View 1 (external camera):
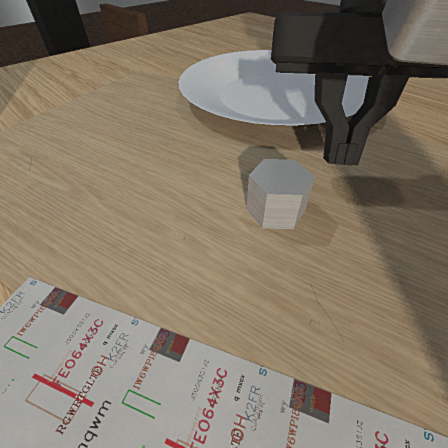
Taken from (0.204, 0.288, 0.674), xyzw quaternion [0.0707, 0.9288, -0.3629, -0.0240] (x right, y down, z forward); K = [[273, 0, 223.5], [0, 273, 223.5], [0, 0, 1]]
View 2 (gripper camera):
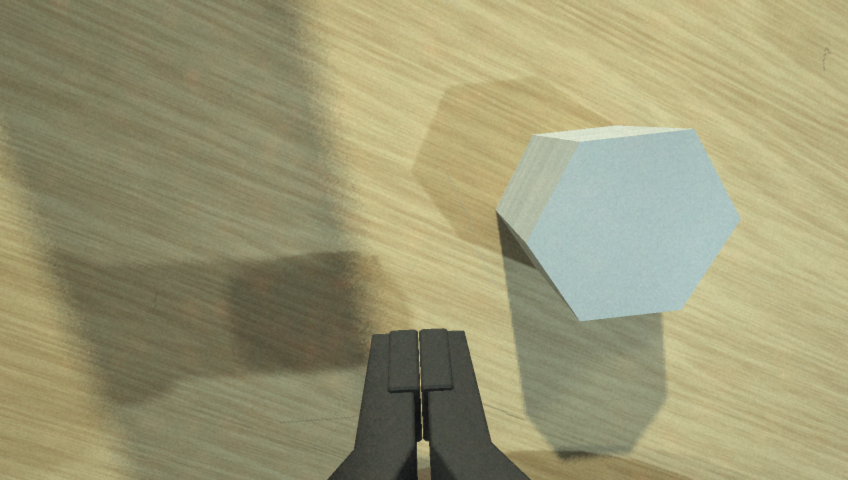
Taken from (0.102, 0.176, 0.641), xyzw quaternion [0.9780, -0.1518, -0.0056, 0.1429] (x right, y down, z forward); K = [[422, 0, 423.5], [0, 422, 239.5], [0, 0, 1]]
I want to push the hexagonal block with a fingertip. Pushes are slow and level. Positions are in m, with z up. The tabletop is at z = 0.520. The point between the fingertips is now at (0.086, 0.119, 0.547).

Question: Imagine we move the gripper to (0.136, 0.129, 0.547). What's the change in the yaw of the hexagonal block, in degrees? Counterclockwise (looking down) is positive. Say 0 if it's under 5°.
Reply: 27

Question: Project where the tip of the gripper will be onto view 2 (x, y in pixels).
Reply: (606, 266)

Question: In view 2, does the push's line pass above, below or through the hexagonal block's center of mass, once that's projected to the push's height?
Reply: Below it

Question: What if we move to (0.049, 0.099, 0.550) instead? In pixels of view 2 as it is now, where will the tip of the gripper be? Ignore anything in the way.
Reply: (306, 469)

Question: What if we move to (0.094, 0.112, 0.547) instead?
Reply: (457, 372)

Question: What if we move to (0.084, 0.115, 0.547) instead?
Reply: (413, 373)
